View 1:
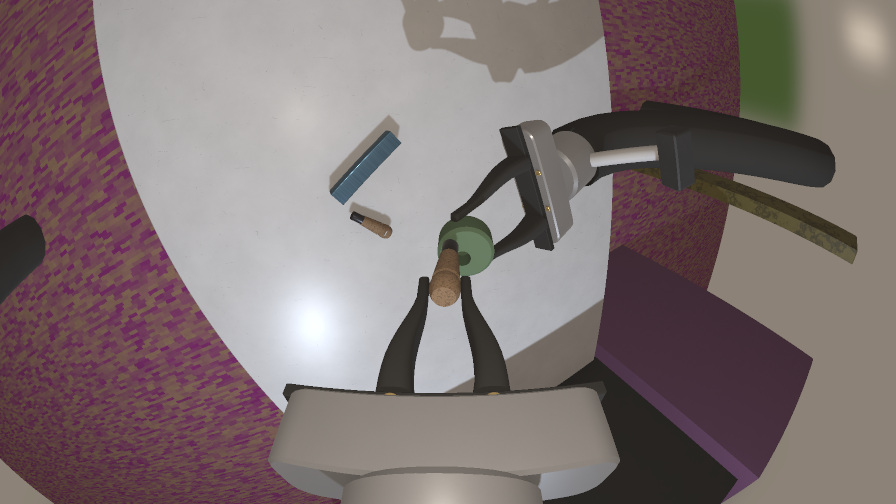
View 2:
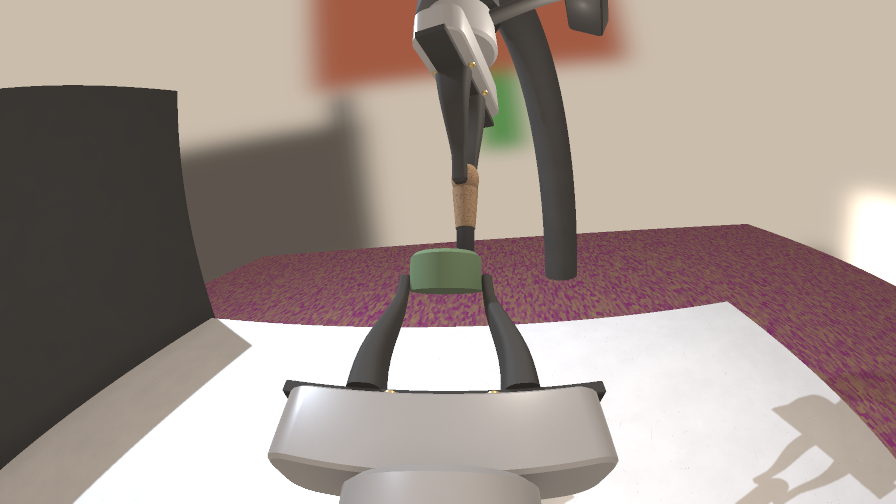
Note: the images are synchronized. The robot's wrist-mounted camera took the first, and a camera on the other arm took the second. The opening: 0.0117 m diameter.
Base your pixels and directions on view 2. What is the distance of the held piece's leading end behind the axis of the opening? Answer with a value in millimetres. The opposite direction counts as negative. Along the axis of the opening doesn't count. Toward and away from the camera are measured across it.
3

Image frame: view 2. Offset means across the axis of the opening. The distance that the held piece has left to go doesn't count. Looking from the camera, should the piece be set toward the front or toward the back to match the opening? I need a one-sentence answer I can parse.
It should be set toward the front.

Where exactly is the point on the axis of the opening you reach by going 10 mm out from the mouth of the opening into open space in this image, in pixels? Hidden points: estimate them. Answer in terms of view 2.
(441, 239)

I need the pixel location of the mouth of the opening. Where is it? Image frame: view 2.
(441, 256)

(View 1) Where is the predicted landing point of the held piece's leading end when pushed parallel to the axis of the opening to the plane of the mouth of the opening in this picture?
(450, 243)

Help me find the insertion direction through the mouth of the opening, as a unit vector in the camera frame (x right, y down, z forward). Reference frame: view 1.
[0.03, -0.50, 0.86]

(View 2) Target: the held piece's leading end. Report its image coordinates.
(465, 251)

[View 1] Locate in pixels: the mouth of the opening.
(462, 258)

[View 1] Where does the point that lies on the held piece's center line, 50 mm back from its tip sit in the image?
(444, 291)

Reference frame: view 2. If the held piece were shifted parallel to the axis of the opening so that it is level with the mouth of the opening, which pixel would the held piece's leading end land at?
(465, 257)

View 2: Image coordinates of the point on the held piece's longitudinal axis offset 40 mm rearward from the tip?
(465, 189)

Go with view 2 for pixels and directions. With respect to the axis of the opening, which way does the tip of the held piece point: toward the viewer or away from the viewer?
Toward

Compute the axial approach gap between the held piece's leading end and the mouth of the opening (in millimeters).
3 mm

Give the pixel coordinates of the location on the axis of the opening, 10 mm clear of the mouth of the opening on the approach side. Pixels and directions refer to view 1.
(462, 266)

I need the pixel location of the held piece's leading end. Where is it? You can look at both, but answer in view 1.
(450, 245)
